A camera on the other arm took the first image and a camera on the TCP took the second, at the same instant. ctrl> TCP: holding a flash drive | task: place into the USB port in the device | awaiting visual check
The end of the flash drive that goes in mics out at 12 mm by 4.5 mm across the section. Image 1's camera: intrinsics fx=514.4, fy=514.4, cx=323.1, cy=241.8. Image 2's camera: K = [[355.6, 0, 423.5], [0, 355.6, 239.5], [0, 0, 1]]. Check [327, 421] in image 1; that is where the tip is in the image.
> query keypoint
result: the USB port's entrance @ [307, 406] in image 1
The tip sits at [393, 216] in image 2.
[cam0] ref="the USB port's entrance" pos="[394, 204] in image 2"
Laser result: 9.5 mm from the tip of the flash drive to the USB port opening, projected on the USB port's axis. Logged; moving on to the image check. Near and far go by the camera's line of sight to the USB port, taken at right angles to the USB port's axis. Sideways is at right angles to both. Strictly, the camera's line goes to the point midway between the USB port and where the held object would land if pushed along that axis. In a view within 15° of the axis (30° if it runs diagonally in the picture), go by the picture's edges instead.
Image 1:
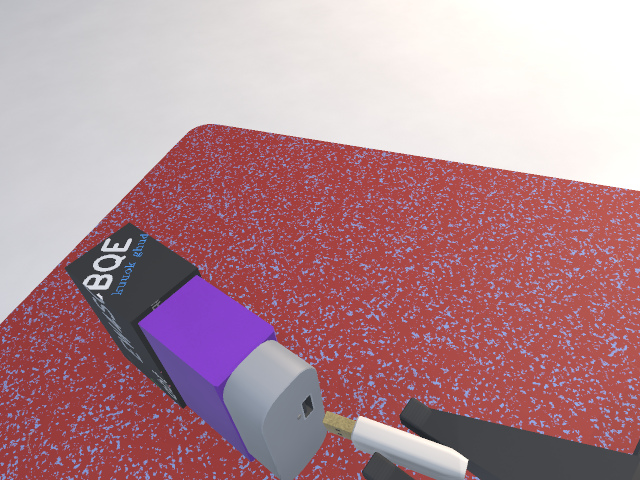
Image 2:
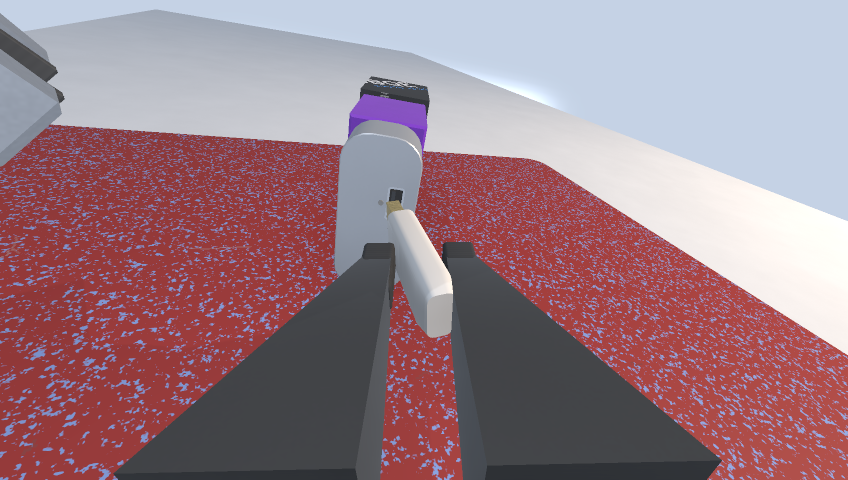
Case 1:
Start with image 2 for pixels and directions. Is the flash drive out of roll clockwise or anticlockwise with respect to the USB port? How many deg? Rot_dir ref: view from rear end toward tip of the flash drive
anticlockwise, 10 deg
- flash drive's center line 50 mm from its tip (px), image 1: [462, 471]
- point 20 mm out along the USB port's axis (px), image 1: [349, 437]
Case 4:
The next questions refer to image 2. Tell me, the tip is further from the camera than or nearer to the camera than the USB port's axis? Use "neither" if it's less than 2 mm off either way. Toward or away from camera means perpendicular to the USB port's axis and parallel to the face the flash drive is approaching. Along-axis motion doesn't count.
neither
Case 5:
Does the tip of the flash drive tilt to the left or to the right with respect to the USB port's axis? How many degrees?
left, 16 deg
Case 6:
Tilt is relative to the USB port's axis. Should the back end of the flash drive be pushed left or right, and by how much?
Left, 16°
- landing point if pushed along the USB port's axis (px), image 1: [307, 406]
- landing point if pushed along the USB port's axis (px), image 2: [394, 204]
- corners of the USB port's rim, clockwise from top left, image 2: [390, 188], [403, 190], [398, 219], [386, 217]
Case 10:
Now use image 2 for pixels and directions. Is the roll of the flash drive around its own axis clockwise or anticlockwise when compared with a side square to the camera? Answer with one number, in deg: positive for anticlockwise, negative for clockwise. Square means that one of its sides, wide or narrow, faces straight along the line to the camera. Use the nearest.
-20
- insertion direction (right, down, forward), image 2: [-0.02, -0.52, 0.86]
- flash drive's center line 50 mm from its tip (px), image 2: [439, 313]
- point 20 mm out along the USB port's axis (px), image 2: [391, 231]
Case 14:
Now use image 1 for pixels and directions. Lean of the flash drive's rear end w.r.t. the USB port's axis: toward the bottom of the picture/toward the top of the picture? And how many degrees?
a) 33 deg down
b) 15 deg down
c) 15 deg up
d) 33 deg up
c
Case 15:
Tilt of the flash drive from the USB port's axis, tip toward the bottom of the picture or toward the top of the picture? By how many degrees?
down, 15 deg
